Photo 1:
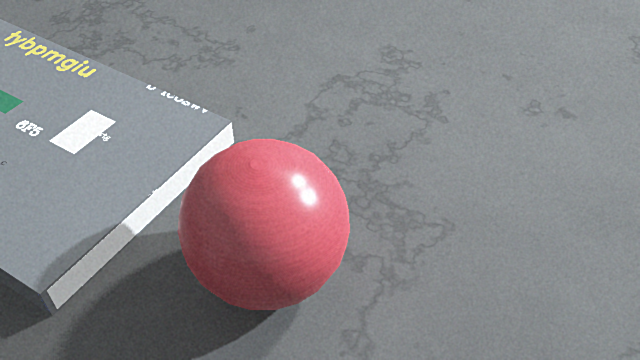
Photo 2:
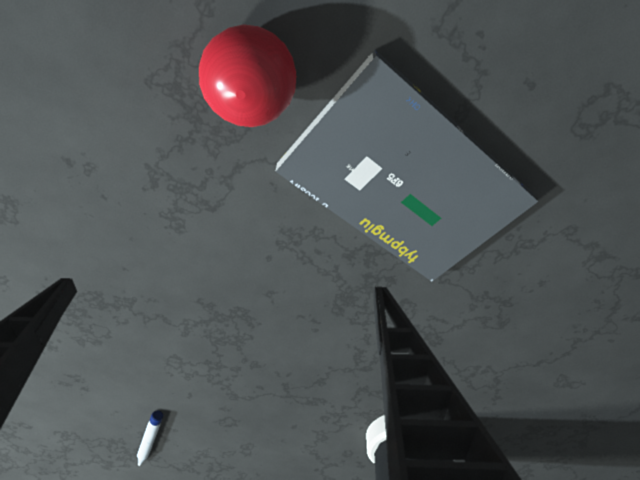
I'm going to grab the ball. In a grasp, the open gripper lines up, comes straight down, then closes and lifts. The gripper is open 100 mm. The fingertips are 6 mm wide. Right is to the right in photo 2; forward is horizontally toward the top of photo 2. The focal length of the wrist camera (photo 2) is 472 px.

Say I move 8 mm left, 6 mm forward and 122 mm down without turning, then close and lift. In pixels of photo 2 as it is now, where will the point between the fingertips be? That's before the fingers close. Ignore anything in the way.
(251, 122)

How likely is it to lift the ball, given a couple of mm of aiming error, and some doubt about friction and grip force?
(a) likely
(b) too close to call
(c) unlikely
c

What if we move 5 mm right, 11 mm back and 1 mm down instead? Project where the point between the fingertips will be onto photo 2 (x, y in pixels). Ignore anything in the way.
(241, 309)

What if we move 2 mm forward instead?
(223, 284)

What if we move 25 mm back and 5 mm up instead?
(229, 348)

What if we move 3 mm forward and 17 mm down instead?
(231, 248)
